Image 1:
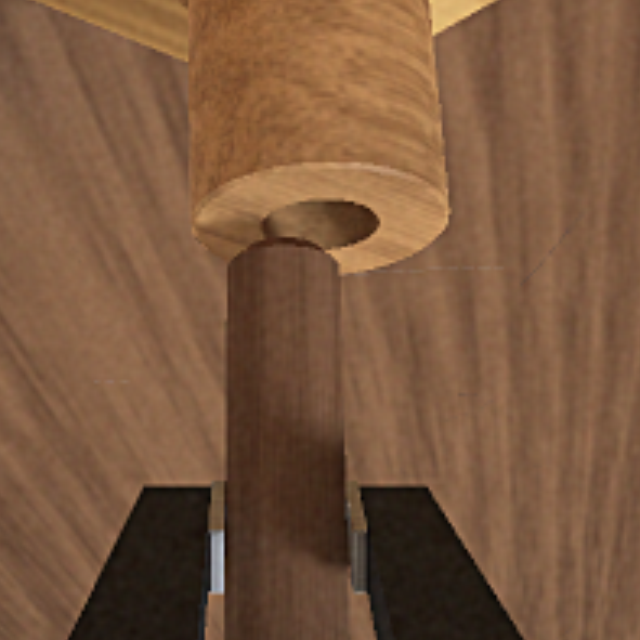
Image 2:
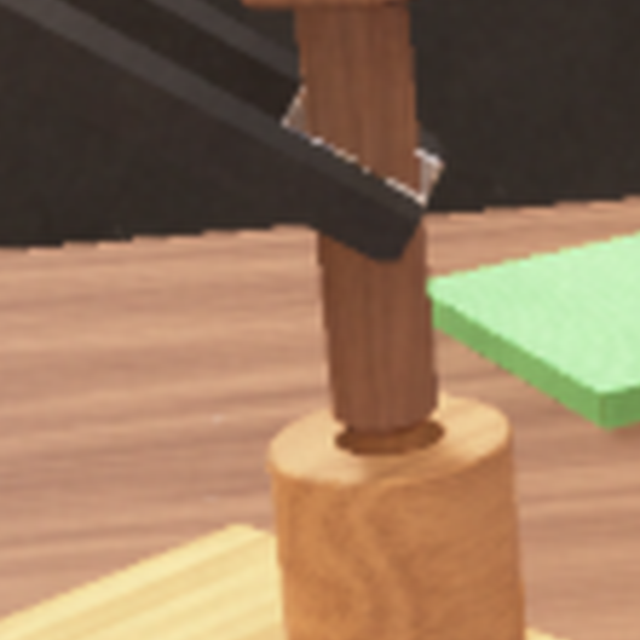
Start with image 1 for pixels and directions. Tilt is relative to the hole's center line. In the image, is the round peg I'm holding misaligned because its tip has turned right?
Yes
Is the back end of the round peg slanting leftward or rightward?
It slants leftward.
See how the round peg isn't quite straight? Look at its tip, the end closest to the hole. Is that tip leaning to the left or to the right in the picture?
Right
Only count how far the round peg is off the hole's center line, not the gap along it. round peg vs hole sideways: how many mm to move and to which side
3.2 mm, right
